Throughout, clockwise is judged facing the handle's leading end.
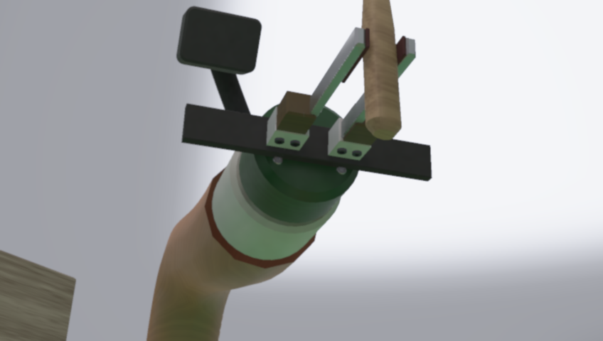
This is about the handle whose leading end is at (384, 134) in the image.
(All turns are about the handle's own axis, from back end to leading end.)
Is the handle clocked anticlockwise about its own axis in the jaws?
no
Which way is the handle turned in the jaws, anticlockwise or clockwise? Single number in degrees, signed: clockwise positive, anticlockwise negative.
12.9
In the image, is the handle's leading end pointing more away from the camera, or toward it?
toward
